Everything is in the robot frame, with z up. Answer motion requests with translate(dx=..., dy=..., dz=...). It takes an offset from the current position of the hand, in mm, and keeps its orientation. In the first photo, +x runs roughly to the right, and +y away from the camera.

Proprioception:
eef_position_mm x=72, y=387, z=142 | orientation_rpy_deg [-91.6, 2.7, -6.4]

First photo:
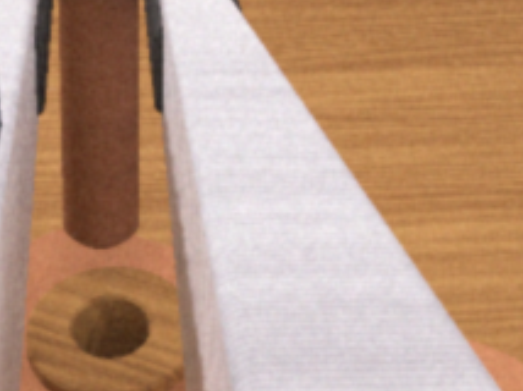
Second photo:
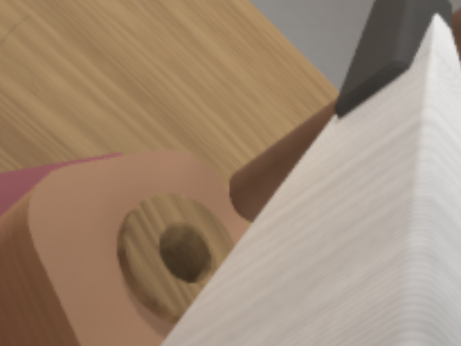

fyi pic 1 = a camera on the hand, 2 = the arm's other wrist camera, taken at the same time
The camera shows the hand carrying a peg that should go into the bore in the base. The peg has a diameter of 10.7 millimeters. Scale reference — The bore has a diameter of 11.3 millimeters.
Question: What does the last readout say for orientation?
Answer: [-91.6, 2.7, -6.4]

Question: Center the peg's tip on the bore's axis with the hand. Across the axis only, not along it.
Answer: translate(dx=1, dy=0, dz=0)

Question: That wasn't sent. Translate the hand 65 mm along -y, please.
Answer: translate(dx=0, dy=-65, dz=0)
